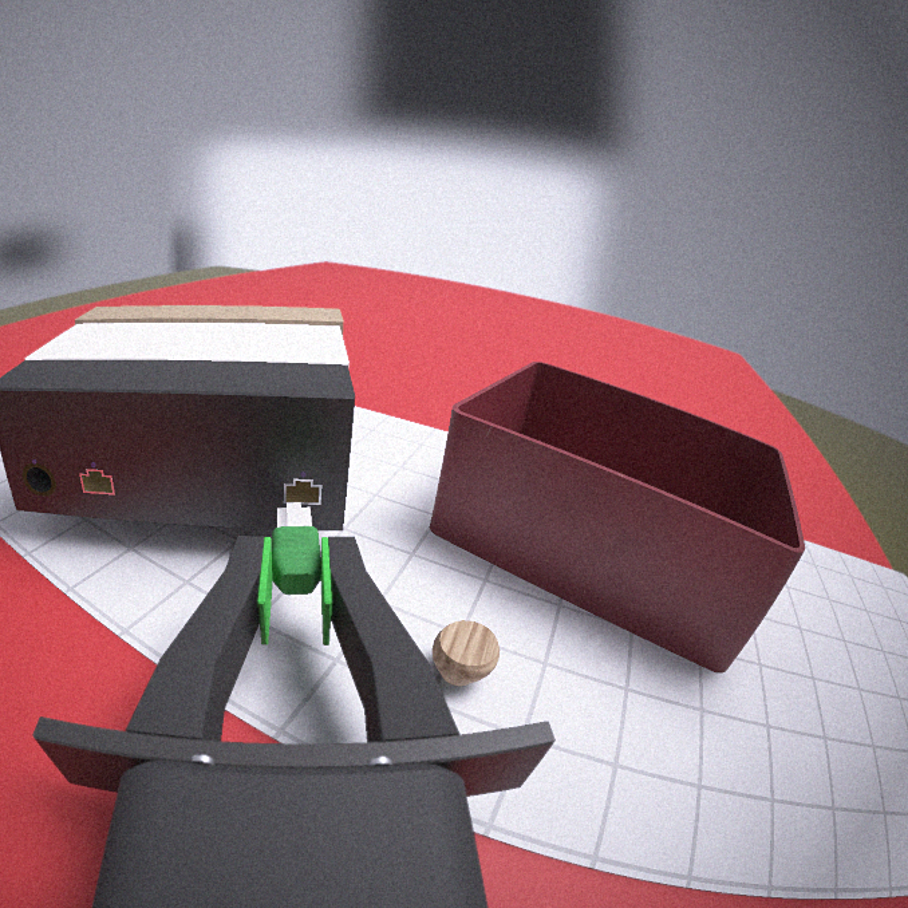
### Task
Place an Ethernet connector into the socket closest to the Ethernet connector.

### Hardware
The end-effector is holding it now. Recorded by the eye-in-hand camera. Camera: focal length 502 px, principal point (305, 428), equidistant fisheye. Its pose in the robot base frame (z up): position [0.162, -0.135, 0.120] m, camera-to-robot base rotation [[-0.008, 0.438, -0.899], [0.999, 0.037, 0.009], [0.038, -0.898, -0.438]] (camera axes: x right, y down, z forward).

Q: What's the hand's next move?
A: Swing the Ethernet connector's back end 3° left, pivoting on its leading end. Roll it 2° clockwise, as seen from its back end. Shift the Ethernet connector 3.0 mm right and 4.5 mm towards the camera. Then slide it straight in.
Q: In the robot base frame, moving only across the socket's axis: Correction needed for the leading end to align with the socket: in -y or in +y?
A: +y
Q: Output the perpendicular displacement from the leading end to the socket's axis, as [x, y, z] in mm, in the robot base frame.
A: [0.0, 2.9, 4.6]
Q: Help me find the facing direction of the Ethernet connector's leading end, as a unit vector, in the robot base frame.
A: [-1.00, -0.06, 0.01]
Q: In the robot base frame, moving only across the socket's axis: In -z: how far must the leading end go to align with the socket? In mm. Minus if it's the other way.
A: -4.6
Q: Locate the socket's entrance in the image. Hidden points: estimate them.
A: (302, 494)
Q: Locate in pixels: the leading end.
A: (293, 514)
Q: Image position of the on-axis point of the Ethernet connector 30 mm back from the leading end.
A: (296, 571)
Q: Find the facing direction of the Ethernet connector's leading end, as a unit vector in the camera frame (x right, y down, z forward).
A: [-0.05, -0.45, 0.89]
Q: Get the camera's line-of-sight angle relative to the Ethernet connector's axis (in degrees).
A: 37°
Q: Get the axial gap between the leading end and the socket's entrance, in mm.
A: 6.5 mm
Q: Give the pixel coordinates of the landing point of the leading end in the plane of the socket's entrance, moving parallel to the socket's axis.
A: (294, 504)
